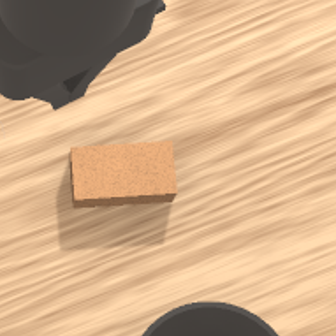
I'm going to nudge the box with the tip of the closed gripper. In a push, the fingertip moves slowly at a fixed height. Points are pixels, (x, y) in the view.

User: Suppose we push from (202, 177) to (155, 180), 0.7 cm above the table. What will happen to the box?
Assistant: It slides along with almost no turn.
